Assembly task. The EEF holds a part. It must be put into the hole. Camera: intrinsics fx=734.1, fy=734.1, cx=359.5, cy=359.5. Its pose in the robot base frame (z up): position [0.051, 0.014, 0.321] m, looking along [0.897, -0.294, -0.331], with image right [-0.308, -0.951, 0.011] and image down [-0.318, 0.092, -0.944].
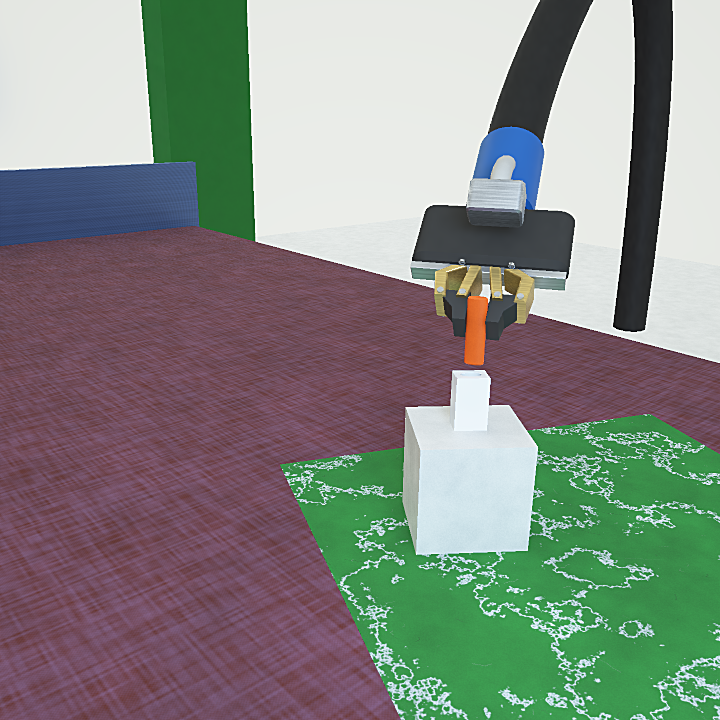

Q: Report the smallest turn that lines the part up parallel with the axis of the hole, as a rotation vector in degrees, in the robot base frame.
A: [0, 0, 0]
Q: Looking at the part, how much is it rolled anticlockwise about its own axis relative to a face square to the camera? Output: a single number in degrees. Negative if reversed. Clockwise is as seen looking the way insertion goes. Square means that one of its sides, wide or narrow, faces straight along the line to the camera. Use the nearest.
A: -7.8
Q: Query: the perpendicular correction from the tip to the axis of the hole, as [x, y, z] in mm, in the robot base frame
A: [0.8, 0.9, 0.0]
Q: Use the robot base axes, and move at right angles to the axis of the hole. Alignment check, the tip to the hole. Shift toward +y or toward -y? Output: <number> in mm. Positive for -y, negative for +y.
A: -0.9
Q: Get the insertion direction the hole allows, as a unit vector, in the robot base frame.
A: [0.00, 0.00, -1.00]
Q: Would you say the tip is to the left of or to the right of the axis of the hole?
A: Right
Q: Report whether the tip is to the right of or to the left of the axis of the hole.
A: Right
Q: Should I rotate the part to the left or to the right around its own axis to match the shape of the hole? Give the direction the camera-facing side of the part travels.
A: Right
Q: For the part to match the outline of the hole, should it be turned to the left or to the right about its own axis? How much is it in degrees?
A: 21.7° right
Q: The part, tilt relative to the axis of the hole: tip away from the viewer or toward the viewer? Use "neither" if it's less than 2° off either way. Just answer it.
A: neither
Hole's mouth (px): (471, 374)
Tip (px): (473, 363)
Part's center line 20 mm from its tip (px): (475, 335)
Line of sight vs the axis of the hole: 69.9°
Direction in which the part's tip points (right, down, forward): [-0.01, 0.94, 0.33]
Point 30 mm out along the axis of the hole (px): (473, 332)
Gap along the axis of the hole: 7.7 mm
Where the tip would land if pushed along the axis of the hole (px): (472, 374)
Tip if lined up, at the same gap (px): (471, 363)
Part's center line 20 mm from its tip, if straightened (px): (475, 335)
